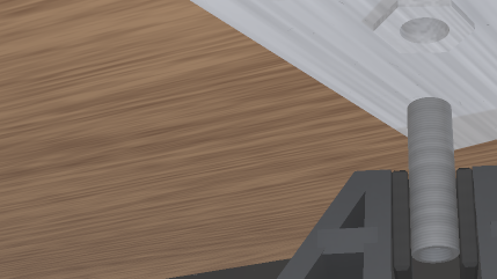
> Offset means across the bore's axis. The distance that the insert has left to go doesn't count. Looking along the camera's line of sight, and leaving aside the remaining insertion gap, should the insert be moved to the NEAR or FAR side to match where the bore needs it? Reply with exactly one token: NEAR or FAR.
NEAR
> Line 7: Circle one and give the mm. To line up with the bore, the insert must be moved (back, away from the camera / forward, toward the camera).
Forward, toward the camera, 3.6 mm
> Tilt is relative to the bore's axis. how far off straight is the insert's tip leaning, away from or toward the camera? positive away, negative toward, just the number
+7°
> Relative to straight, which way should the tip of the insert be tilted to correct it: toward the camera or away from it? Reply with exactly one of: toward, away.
toward
